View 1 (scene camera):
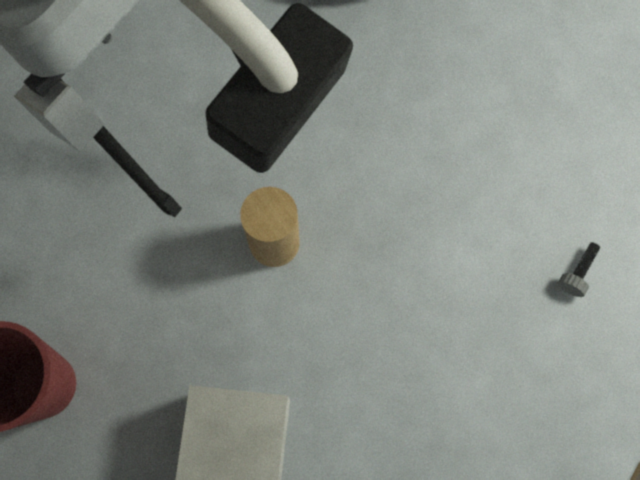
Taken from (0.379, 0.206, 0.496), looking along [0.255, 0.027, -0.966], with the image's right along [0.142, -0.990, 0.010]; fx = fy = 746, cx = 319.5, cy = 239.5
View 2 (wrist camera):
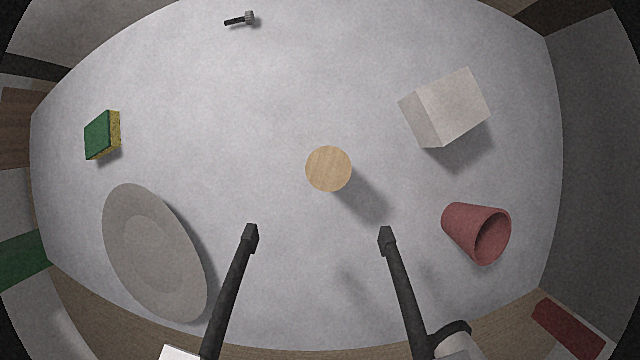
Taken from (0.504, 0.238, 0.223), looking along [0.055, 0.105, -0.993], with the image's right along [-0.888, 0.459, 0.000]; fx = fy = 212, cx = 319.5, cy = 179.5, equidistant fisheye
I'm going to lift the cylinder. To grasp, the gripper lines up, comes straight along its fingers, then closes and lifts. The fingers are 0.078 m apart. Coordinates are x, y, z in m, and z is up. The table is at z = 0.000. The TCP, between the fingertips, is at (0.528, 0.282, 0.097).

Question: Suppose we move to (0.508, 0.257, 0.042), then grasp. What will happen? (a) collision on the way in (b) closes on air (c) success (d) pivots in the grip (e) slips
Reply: c

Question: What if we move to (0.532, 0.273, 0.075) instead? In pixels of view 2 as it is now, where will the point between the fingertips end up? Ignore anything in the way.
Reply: (308, 215)

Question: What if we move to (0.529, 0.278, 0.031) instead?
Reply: (315, 205)

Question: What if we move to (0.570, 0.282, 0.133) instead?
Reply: (247, 288)

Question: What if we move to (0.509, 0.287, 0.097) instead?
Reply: (348, 227)

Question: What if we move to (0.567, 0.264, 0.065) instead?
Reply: (265, 220)

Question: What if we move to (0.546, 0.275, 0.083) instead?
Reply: (291, 228)

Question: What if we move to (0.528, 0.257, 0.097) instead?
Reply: (299, 199)
